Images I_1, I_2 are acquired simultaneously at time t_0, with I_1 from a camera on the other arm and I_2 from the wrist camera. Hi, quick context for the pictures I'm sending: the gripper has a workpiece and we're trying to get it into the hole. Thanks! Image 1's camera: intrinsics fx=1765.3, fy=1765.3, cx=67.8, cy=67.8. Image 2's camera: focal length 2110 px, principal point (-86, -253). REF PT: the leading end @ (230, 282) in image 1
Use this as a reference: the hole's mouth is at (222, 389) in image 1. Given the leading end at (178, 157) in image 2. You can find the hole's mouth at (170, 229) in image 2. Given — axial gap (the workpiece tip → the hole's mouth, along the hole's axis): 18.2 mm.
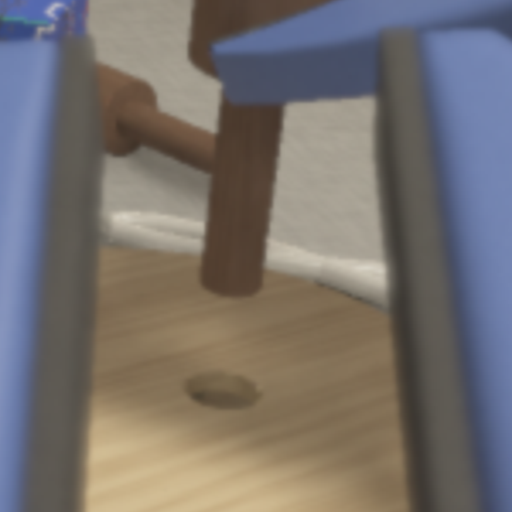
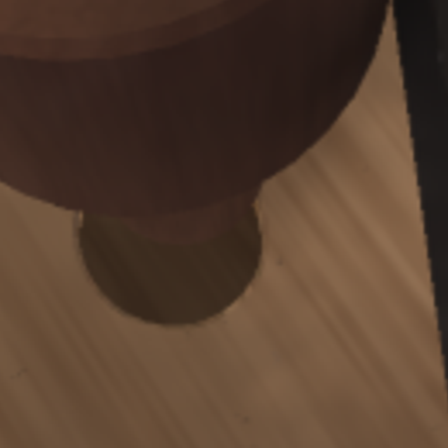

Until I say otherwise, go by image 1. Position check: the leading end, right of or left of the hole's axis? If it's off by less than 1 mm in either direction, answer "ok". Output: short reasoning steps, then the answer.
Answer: Leading end at (230, 282), hole at (222, 389)
Gap along the axis ≈ 18.2 mm
Pushed straight in, it lands at (218, 388)
Its miss has a component of 4.3 px left
Scale that way ≈ 6.47 px/mm
Offset = 4.3 / 6.47 = 0.7 mm
Answer: ok

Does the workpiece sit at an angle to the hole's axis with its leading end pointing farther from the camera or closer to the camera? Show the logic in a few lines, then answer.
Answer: Leading end at (230, 282)
30 mm back along its center line: (252, 101)
If it were straight, that would be at (250, 96)
The difference has a component of 4.3 px closer to the camera
At about 2.2 px/mm, that's 4.3 / 2.2 = 2.0 mm
Its rear end leans asin(2.0 / 30) = 4° that way, so its leading end points farther from the camera
Answer: farther
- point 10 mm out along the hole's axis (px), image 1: (229, 332)
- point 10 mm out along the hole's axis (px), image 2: (172, 198)
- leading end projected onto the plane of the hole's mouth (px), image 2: (175, 219)

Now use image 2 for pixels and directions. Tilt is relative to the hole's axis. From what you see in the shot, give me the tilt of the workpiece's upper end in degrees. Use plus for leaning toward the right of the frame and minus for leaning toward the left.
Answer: -4°

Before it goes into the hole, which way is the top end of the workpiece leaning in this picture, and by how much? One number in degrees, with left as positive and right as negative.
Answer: 4°

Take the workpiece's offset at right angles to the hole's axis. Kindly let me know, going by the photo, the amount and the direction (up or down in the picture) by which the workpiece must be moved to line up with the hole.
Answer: Down, 0.6 mm

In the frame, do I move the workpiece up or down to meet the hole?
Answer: down
